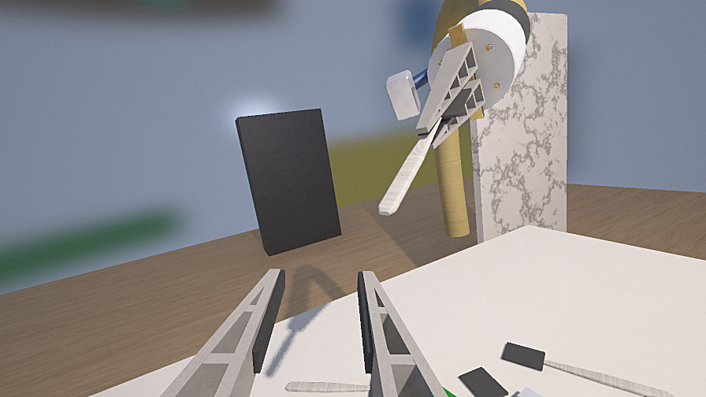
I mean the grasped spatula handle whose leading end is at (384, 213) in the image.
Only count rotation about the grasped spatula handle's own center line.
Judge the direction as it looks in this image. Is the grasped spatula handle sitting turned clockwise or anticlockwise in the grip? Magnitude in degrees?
5 degrees clockwise
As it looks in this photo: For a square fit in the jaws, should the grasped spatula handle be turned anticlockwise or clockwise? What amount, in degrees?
5 degrees anticlockwise
